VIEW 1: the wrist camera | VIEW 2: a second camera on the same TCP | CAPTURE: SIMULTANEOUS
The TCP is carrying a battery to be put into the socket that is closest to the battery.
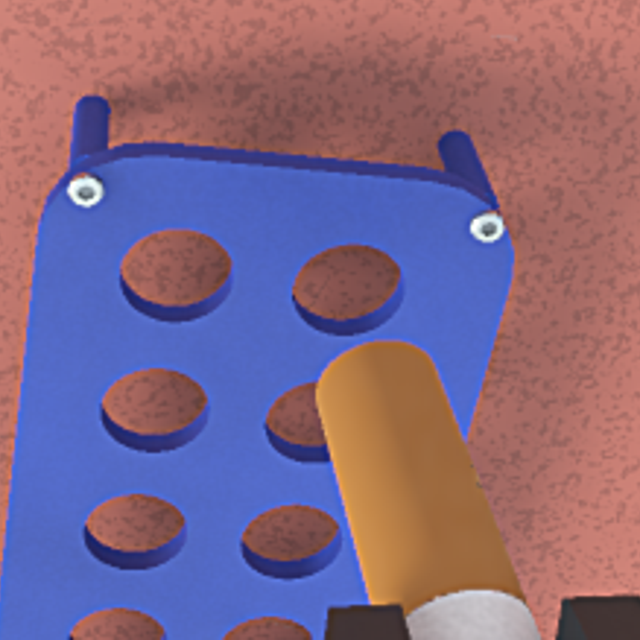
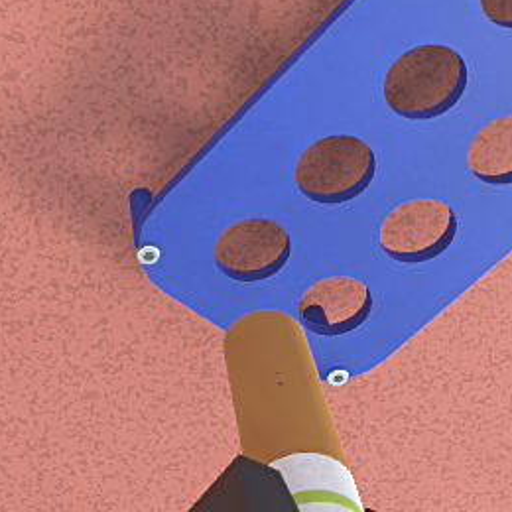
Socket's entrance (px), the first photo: (348, 290)
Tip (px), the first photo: (375, 384)
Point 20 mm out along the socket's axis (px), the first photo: (373, 402)
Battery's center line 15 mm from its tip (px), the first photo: (411, 492)
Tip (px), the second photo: (264, 343)
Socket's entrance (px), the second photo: (252, 250)
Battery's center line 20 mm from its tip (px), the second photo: (286, 430)
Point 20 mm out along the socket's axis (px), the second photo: (274, 322)
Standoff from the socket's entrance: 21.2 mm
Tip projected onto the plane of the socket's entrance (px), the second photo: (241, 264)
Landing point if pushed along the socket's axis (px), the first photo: (349, 267)
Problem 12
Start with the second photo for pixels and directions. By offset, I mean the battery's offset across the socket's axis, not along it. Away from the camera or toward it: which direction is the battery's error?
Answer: Away from the camera.
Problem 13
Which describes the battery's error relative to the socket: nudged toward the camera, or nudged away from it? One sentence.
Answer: It's nudged away from the camera.
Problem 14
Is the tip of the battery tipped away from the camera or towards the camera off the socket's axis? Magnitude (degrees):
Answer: 6 deg away
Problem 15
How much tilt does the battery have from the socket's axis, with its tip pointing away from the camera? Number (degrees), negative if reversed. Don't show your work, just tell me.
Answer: 6
